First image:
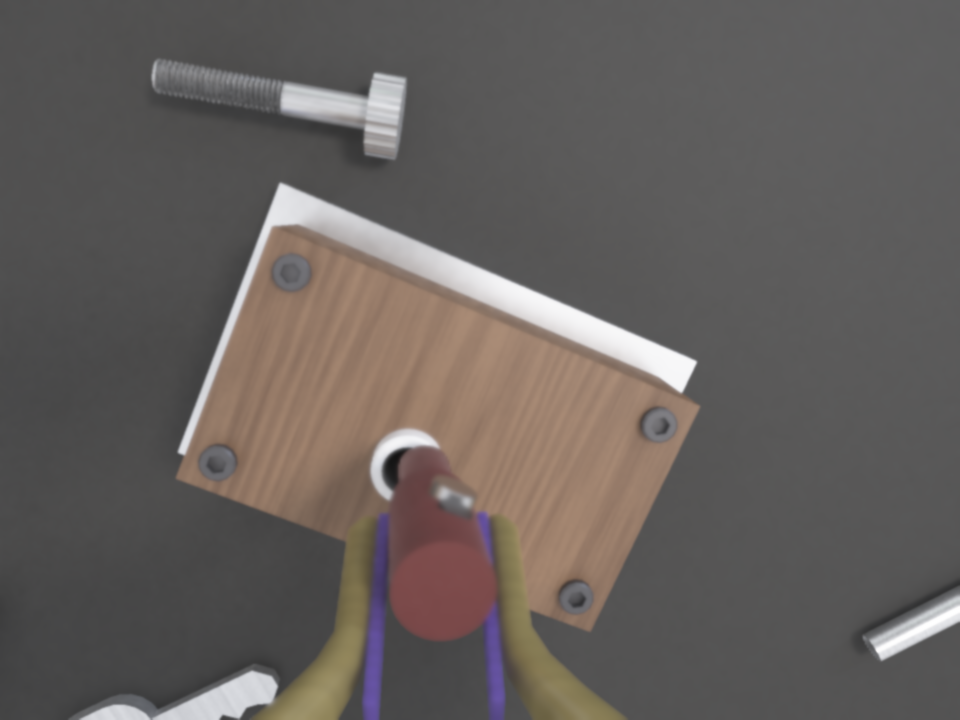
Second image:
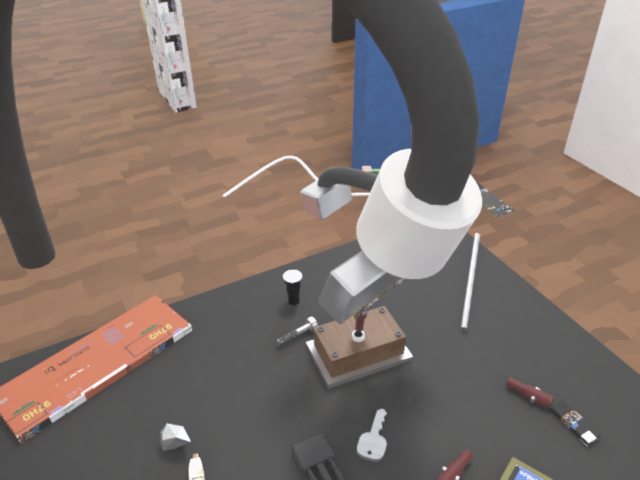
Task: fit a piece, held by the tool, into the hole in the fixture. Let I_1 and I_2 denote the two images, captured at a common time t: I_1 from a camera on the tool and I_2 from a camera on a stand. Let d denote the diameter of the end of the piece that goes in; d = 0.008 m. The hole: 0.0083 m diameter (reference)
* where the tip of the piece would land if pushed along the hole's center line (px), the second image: (359, 331)
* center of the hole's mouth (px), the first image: (407, 471)

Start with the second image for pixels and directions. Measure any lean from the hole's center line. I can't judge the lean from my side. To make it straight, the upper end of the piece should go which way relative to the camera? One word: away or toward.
toward

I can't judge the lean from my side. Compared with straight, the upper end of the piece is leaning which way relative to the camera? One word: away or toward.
away
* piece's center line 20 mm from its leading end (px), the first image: (432, 518)
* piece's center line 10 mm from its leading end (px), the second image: (360, 320)
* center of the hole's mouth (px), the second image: (358, 334)
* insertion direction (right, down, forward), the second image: [0.01, 0.79, 0.62]

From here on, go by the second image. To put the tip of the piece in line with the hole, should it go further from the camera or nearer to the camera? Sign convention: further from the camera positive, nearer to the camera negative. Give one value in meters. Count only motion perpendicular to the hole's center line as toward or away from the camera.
-0.003

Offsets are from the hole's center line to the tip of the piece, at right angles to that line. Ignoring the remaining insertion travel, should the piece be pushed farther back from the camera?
No.
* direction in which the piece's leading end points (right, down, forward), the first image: [-0.12, -0.19, 0.97]
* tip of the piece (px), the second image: (359, 328)

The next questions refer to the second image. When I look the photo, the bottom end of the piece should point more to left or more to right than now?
right

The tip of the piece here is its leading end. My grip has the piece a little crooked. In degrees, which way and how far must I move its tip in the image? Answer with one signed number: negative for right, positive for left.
-2°
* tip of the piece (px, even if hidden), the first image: (424, 468)
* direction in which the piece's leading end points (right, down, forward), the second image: [-0.04, 0.81, 0.58]
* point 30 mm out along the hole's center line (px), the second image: (359, 311)
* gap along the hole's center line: 0.004 m
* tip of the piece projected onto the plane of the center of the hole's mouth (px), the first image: (424, 460)
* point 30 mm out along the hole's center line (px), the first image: (399, 551)
